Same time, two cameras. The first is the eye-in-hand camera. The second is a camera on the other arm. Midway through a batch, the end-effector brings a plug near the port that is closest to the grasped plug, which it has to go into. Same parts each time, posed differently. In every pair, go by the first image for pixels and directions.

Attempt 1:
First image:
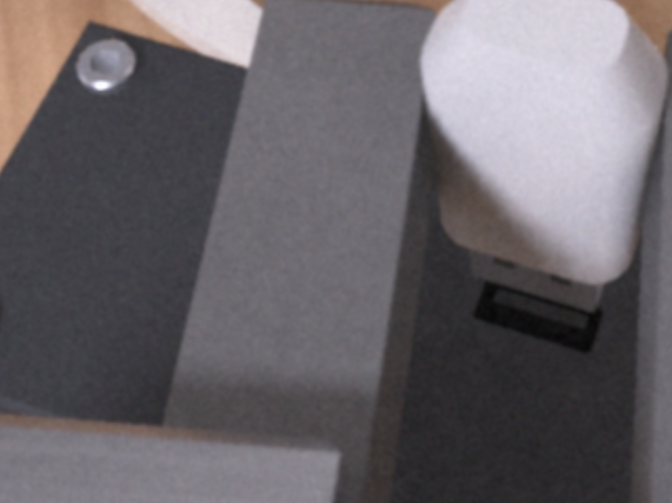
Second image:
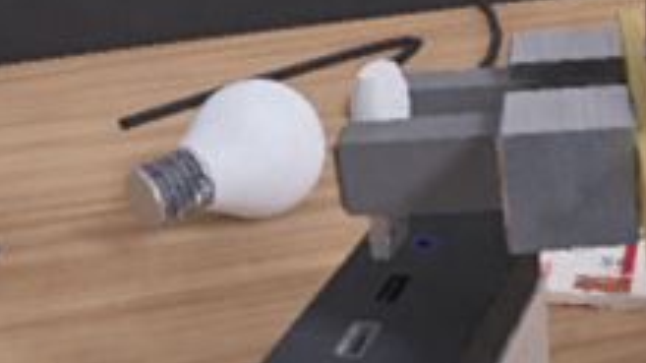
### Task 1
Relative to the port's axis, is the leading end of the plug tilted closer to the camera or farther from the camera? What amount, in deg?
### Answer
0°

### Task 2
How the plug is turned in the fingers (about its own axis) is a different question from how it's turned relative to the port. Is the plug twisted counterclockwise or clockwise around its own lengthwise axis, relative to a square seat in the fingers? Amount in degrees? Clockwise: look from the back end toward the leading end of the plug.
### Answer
13° clockwise

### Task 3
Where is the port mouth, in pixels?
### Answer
x=538, y=313

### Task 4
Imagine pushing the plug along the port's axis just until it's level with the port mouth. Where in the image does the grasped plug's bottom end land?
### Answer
x=538, y=315

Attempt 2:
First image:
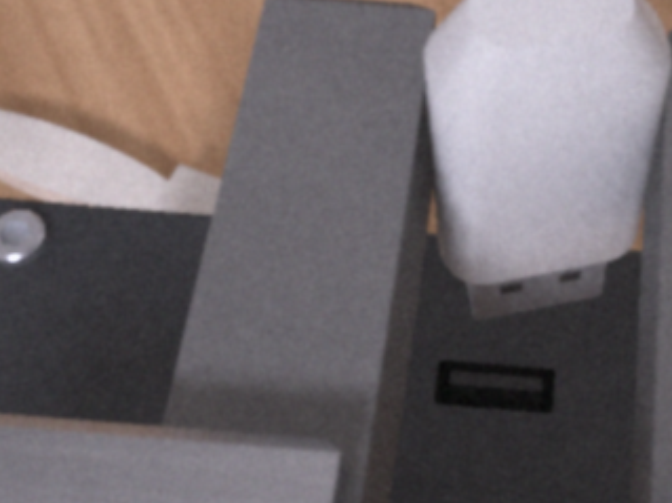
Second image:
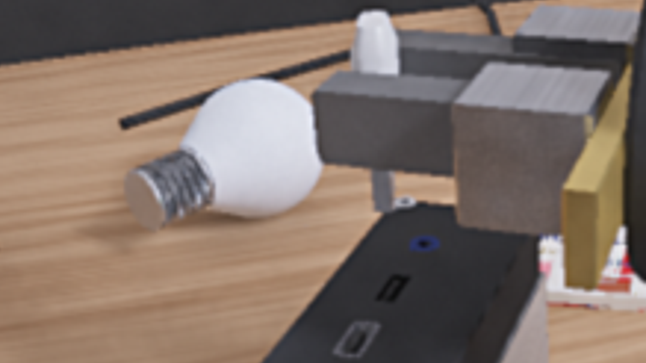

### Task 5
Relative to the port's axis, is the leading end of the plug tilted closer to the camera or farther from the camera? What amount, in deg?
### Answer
0°

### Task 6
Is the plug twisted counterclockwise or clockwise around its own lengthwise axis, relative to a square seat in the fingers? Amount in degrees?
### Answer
17° counterclockwise

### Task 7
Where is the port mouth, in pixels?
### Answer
x=495, y=386

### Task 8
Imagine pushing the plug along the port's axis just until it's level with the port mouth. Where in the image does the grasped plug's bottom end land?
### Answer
x=527, y=373
